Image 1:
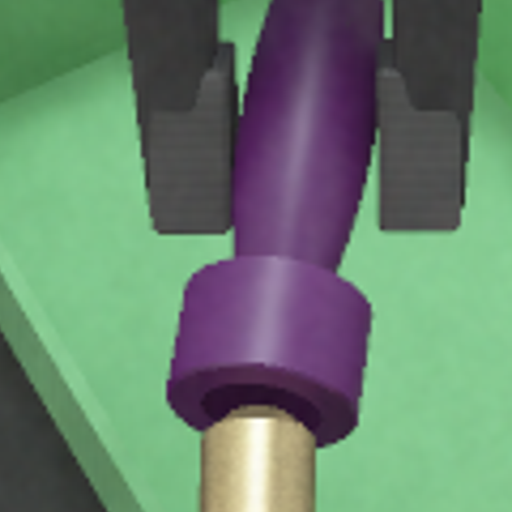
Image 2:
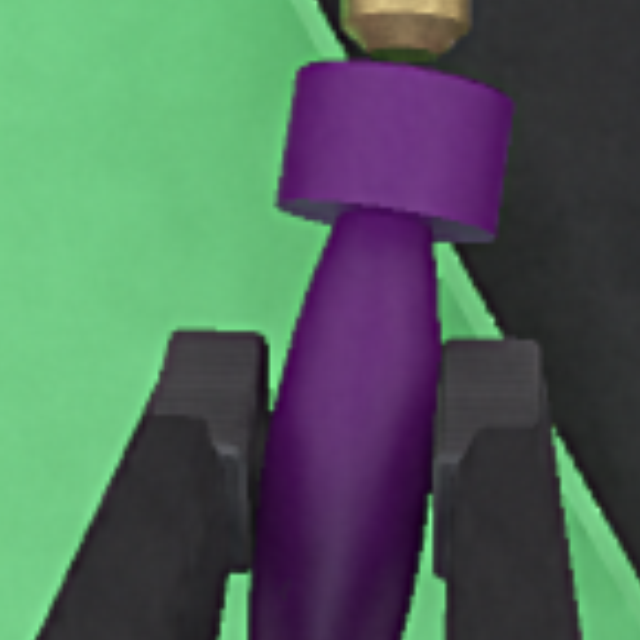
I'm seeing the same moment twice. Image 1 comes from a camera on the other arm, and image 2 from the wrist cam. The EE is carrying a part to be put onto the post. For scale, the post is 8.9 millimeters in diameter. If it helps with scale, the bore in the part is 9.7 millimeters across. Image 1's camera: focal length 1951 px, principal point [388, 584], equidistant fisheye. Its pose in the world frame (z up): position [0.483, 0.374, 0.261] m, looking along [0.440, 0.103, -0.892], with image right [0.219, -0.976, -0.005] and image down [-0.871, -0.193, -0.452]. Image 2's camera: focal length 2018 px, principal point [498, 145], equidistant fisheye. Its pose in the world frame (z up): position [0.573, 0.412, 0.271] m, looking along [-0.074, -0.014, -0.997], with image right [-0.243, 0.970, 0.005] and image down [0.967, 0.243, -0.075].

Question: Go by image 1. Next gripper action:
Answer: Swing the part's rear end 7 deg left, pivoting on its leading end. Move the part 2 mm towards the camera. Then slide it straight on.
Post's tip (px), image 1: [259, 419]
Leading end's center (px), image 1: [261, 411]
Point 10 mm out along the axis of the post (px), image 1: [263, 308]
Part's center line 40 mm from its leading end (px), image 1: [326, 12]
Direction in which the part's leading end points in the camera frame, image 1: [-0.12, 0.93, -0.36]
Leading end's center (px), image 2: [405, 86]
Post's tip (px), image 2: [404, 54]
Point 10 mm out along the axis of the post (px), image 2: [399, 197]
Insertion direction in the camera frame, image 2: [0.02, -0.99, 0.17]
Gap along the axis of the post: 2 mm
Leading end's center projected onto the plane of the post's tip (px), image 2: [406, 61]
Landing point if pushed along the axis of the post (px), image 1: [260, 432]
